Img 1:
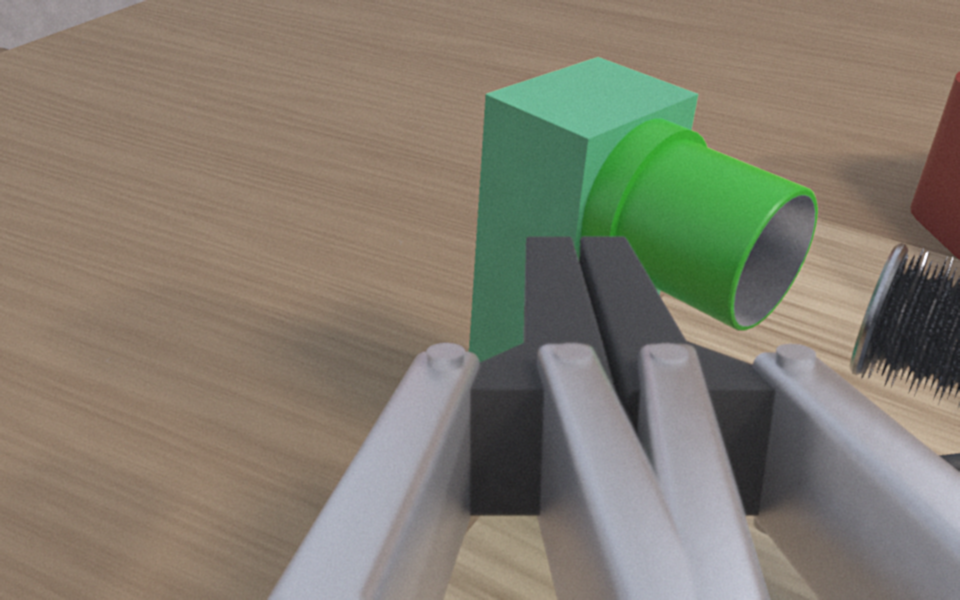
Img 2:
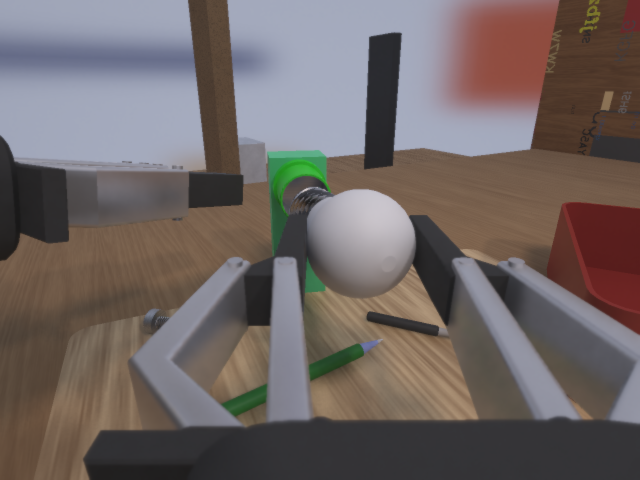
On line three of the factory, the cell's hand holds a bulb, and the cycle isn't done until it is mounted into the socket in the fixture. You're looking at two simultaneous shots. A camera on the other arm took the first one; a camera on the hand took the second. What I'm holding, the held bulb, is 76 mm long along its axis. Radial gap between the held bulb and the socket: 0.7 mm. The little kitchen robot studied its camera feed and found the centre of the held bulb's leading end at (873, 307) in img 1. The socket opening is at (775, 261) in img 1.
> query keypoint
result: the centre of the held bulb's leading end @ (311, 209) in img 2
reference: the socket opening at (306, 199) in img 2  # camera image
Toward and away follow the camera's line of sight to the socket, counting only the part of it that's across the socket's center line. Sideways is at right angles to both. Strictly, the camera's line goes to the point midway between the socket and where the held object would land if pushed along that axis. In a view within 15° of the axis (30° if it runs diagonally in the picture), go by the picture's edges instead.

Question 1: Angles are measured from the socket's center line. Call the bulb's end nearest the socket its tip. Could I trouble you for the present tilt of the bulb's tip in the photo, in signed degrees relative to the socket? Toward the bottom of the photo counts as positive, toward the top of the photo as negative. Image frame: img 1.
+7°

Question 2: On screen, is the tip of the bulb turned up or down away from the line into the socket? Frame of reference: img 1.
down

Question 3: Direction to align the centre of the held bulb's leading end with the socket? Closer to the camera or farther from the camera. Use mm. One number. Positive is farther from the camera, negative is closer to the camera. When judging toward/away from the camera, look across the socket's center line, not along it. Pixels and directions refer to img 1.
-0.1

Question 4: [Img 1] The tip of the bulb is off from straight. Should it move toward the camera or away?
away
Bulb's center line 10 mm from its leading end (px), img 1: (931, 326)
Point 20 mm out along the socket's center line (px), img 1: (873, 306)
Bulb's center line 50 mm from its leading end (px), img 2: (355, 240)
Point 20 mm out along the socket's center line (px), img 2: (311, 209)
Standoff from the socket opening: 20.0 mm
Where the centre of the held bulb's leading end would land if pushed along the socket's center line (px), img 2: (306, 199)
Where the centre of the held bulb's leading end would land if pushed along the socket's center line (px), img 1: (775, 262)
